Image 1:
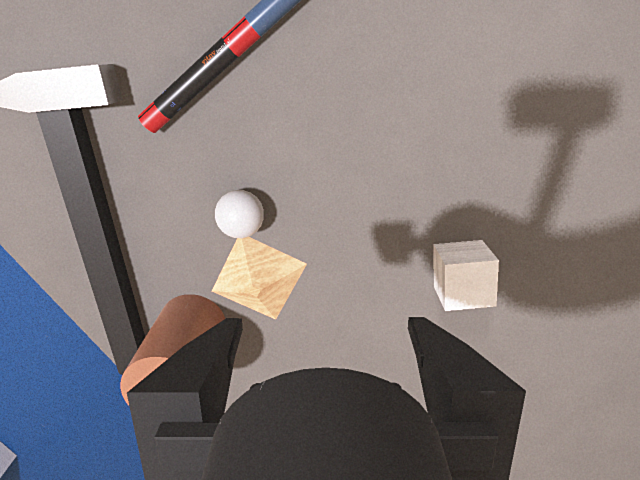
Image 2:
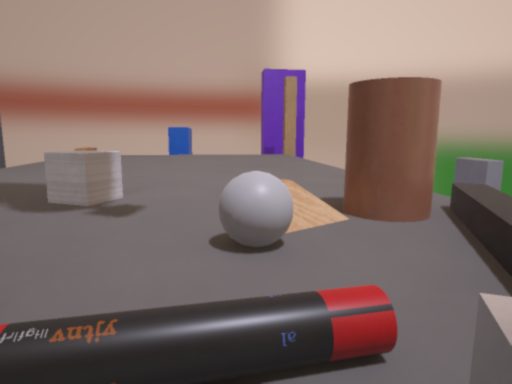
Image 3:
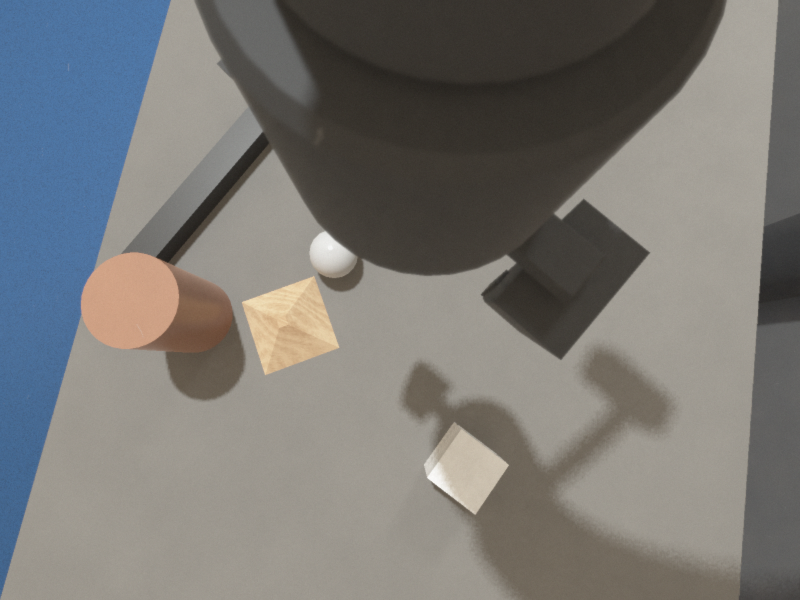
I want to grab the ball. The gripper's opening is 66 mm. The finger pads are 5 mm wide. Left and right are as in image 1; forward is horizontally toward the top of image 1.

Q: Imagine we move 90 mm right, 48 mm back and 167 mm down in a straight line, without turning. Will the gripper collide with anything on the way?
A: Yes
